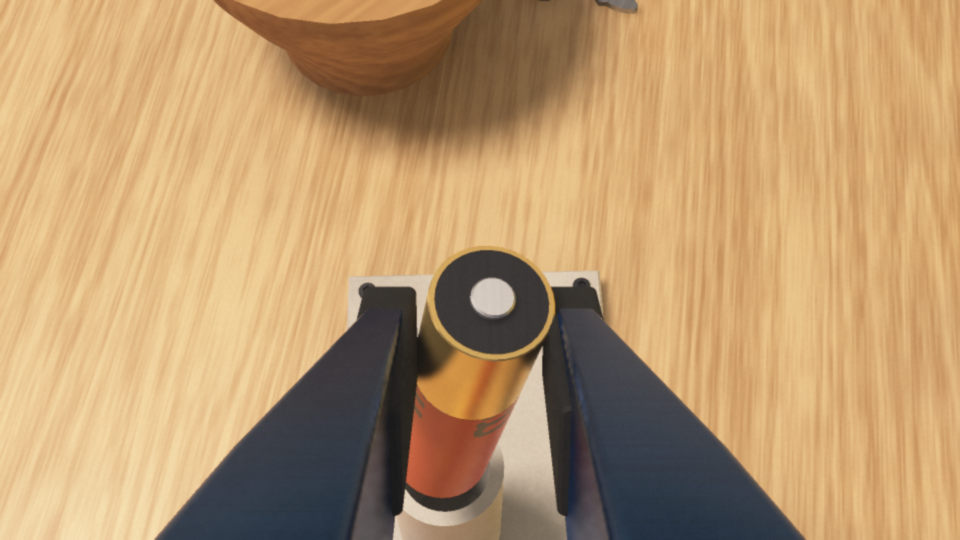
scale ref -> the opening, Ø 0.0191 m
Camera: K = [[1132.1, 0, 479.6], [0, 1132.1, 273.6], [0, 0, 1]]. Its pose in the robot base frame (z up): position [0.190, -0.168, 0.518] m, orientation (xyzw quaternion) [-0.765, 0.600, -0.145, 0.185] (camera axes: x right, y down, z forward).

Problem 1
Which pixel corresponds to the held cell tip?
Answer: [440, 451]
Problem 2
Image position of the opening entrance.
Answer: [445, 467]
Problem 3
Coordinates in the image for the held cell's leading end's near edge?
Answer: [445, 498]
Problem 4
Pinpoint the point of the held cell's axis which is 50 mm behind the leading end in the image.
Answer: [477, 344]
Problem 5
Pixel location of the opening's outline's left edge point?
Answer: [400, 472]
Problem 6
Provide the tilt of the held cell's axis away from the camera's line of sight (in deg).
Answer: 20 deg
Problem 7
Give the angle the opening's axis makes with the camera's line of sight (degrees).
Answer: 18 deg
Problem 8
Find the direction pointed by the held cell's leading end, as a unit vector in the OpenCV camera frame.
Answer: [-0.14, 0.47, 0.87]
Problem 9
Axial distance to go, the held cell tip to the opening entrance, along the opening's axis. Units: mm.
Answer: 23.9 mm
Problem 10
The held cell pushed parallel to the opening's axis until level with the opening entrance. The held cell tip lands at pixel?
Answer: [444, 488]
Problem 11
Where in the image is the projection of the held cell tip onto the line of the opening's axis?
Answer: [442, 429]
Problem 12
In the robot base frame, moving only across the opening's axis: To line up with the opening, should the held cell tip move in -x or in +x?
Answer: +x
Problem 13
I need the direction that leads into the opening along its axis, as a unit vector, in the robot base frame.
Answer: [0.00, 0.00, -1.00]
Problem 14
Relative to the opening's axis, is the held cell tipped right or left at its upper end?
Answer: Right
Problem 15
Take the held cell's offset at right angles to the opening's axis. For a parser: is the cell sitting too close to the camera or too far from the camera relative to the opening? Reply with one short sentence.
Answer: It is too close to the camera.
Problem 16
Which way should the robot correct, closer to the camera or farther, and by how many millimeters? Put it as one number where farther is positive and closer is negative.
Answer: +4.4 mm
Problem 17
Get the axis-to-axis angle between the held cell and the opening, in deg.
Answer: 8 deg
